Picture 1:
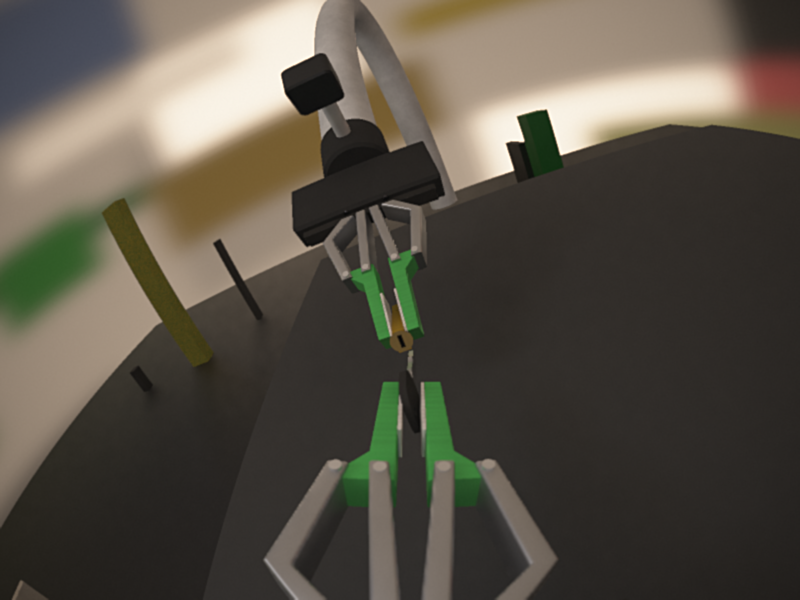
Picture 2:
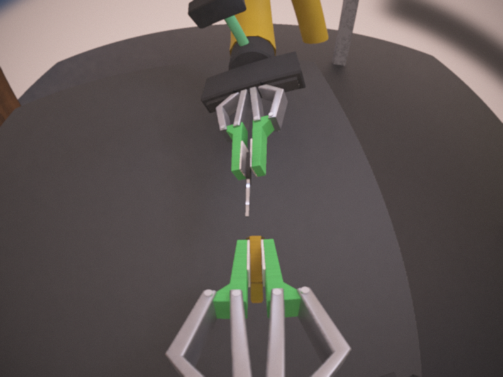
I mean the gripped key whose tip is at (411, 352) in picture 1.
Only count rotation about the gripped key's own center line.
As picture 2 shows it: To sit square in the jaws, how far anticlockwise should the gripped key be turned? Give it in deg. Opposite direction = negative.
18

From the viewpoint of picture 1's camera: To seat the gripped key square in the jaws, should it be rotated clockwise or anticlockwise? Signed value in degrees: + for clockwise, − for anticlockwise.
18
